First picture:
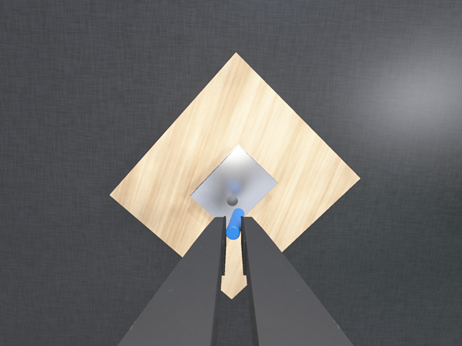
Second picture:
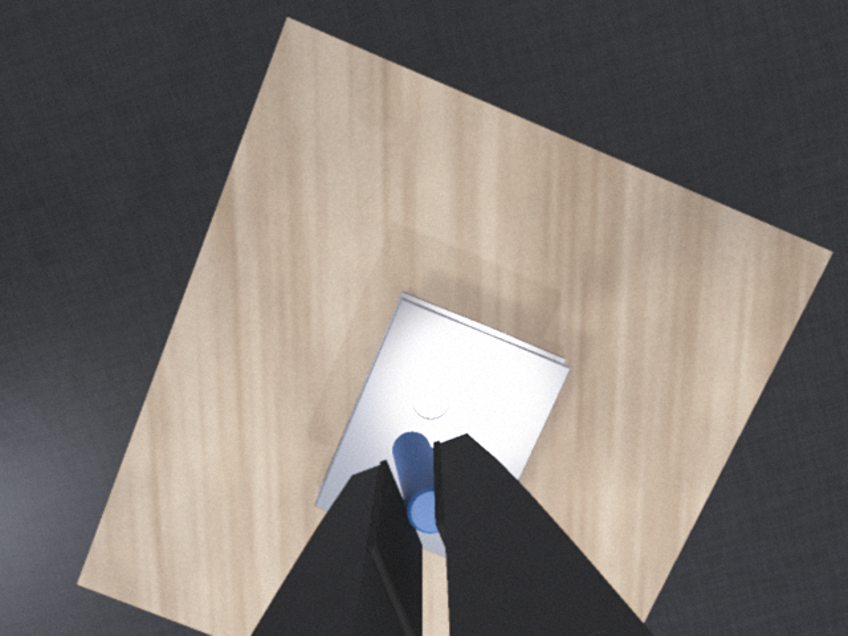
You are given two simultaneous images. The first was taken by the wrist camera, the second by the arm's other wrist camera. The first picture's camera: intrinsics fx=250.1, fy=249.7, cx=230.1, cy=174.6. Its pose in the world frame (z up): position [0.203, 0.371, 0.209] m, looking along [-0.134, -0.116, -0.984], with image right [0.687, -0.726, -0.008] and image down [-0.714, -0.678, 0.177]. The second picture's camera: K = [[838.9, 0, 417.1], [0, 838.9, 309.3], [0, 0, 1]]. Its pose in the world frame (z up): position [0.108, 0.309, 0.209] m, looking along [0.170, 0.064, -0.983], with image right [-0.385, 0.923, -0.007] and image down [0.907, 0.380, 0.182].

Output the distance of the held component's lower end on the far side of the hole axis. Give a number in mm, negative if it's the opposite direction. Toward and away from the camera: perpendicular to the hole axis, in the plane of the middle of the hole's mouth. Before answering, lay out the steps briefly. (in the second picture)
The second picture: tip at [411, 449], hole at [430, 401]
The first picture: tip at [238, 213], hole at [232, 201]
Let g be the gap along the axis, d the offset away from the second picture's camera, and s the offset to the right in the second picture
s ≈ -4.2 mm
In the second picture it looks 9.6 mm out along the axis: 0.29 g + 0.96 d + 0.03 s = 9.6
In the first picture it looks 8.4 mm out along the axis: 0.28 g - 0.9 d - 0.34 s = 8.4
Solving: g = 29.2 mm, d = 1.3 mm
Final answer: 1.3
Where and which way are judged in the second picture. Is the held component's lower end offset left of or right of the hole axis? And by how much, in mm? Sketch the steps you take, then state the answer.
Tip at [411, 449], hole at [430, 401]
Gap along the axis ≈ 29.4 mm
Pushed straight in, it lands at [413, 407]
Its miss has a component of 17.7 px left
Scale that way ≈ 4.16 px/mm
Offset = 17.7 / 4.16 = 4.3 mm
Final answer: Left, 4.3 mm
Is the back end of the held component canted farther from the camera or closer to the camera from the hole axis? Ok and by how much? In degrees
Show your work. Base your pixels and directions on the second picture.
If it were straight, the held component would be seen about 20° from end-on
It's seen about 18° from end-on
Its back end leans 20 - 18 = 2° closer to the camera, so its tip points farther from the camera
Final answer: Closer, 2°
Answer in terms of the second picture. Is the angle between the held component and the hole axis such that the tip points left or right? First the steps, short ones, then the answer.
Tip at [411, 449]
30 mm back along its center line: [428, 502]
If it were straight, that would be at [409, 509]
The difference has a component of 19.9 px right
At about 5.85 px/mm, that's 19.9 / 5.85 = 3.4 mm
Its back end leans asin(3.4 / 30) = 7° that way, so its tip points left
Final answer: Left
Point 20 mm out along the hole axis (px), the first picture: [232, 208]
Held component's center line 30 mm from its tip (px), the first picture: [233, 230]
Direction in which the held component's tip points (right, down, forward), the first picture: [0.13, -0.17, 0.98]
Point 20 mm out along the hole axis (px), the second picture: [431, 428]
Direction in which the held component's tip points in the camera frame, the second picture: [-0.11, -0.14, 0.98]
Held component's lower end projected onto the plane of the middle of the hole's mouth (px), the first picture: [237, 201]
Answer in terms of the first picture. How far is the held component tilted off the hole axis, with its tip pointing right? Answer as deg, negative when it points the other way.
7
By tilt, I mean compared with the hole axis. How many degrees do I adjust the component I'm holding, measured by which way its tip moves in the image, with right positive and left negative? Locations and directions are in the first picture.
-7°
